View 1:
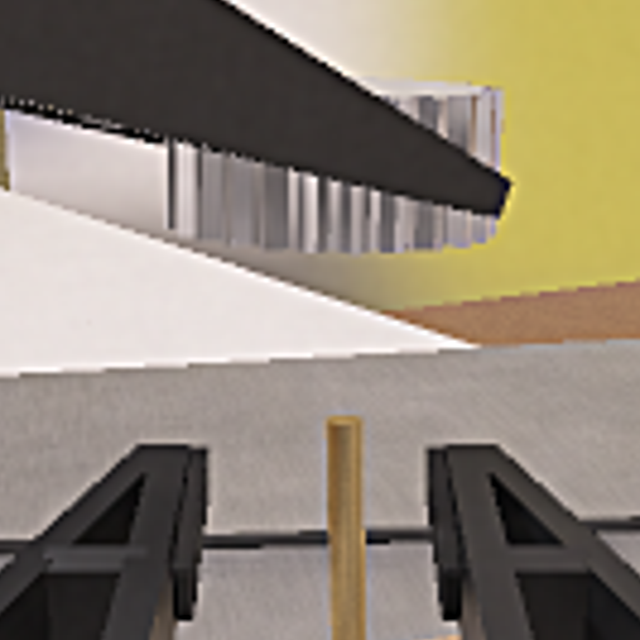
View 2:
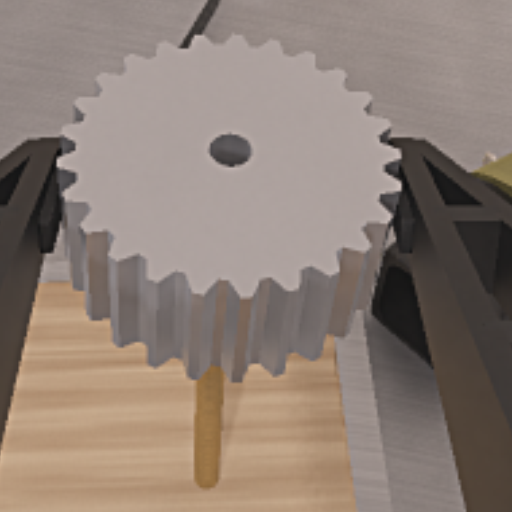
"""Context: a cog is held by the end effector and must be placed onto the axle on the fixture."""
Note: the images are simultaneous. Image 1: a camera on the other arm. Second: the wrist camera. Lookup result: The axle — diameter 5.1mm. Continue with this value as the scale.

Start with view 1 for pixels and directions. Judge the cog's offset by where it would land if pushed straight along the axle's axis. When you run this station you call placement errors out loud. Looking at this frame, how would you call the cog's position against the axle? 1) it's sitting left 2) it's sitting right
1
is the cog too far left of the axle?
yes
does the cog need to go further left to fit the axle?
no
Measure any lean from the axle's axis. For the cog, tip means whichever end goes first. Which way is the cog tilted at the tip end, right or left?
Left
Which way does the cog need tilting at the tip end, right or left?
Right
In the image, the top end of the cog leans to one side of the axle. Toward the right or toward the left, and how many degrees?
Toward the right, 3°
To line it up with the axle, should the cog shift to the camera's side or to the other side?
the other side
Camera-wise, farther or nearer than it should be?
Nearer
